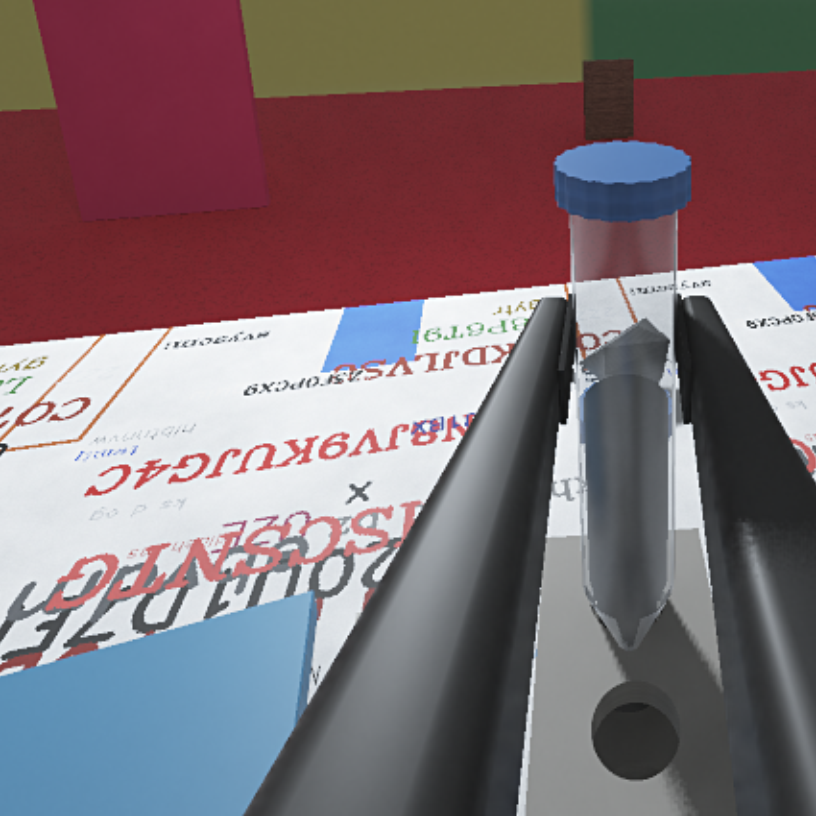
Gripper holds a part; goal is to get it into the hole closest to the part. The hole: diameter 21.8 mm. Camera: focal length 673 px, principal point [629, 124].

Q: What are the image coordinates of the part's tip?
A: [629, 639]

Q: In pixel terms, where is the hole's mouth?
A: [635, 727]

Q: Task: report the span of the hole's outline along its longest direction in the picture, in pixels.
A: 100

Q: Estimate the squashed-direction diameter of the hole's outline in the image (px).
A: 89

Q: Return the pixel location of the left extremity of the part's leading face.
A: [618, 639]

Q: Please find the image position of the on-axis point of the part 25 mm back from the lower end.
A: [628, 553]

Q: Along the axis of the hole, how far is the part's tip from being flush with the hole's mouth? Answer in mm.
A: 27.1 mm

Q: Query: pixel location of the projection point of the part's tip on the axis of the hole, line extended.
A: [634, 640]

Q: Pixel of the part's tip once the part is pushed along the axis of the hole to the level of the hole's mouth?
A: [630, 726]

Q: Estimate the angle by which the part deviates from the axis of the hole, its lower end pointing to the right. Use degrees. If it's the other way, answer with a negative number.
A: 0

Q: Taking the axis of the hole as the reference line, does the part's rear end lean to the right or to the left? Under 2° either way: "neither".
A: neither

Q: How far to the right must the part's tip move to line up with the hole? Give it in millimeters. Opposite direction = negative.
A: 1.3

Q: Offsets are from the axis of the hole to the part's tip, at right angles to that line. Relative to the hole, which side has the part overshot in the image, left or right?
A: Left

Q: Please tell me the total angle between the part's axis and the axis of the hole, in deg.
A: 1
